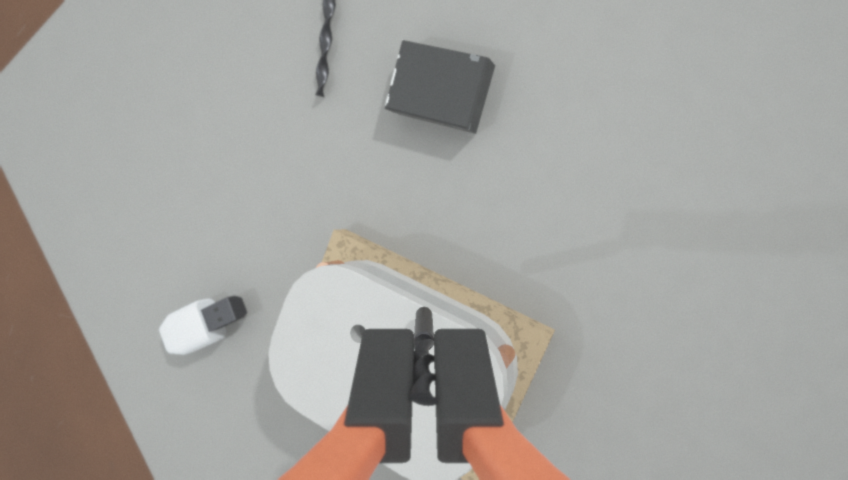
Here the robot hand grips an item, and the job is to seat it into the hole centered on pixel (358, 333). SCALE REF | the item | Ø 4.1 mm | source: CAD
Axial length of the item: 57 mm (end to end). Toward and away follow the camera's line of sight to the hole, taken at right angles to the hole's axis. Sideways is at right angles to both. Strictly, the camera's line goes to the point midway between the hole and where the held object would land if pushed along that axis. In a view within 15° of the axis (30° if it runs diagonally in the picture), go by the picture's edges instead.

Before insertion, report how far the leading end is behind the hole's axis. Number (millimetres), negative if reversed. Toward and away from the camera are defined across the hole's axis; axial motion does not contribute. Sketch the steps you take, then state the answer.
Leading end at [424, 314], hole at [358, 333]
Gap along the axis ≈ 4.3 mm
Pushed straight in, it lands at [429, 311]
Its miss has a component of 73.9 px toward the viewer
Scale that way ≈ 3.57 px/mm
Offset = 73.9 / 3.57 = 20.7 mm
Final answer: -20.7
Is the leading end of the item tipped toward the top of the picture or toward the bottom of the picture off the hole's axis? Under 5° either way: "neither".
up
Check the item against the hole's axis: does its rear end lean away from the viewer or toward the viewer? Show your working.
Leading end at [424, 314]
50 mm back along its center line: [424, 383]
If it were straight, that would be at [317, 367]
The difference has a component of 81.4 px toward the viewer
At about 5.71 px/mm, that's 81.4 / 5.71 = 14.3 mm
Its rear end leans asin(14.3 / 50) = 17° that way, so its leading end points away from the viewer
Final answer: toward
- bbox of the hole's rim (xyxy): [350, 324, 367, 343]
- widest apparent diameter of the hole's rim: 19 px
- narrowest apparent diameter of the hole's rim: 17 px
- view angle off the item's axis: 12°
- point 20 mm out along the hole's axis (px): [319, 351]
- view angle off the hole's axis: 29°
